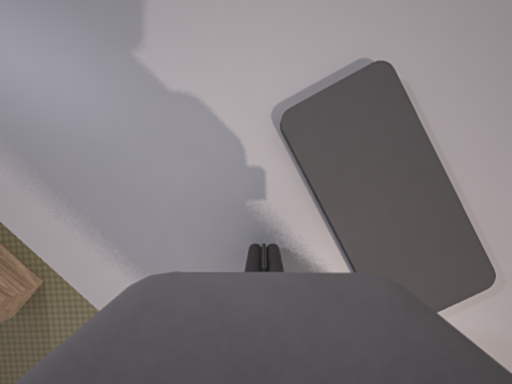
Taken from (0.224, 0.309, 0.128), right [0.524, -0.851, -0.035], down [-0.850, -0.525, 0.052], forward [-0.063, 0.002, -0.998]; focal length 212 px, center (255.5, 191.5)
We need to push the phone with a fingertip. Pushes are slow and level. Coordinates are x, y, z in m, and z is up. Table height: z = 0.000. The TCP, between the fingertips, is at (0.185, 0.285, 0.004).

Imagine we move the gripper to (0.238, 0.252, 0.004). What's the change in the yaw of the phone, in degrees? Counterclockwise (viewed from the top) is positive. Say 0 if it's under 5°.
0
